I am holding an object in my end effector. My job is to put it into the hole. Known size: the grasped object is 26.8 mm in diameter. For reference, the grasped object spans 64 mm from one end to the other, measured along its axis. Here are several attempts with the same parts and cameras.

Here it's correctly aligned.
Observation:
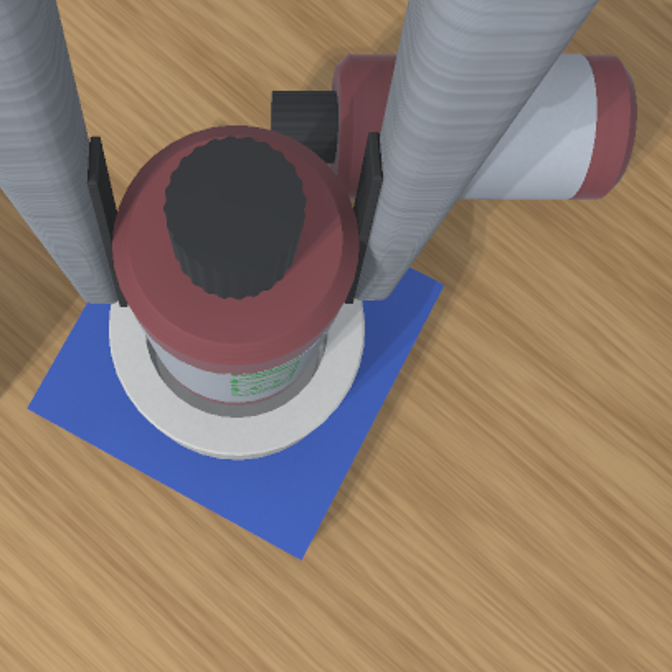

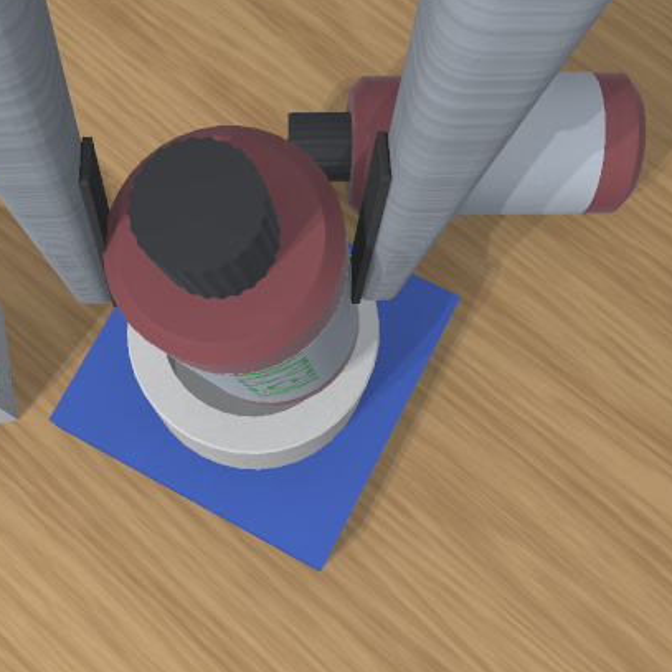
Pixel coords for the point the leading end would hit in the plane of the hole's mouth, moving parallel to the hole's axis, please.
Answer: [275, 332]
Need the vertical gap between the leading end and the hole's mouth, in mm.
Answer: 5.2 mm
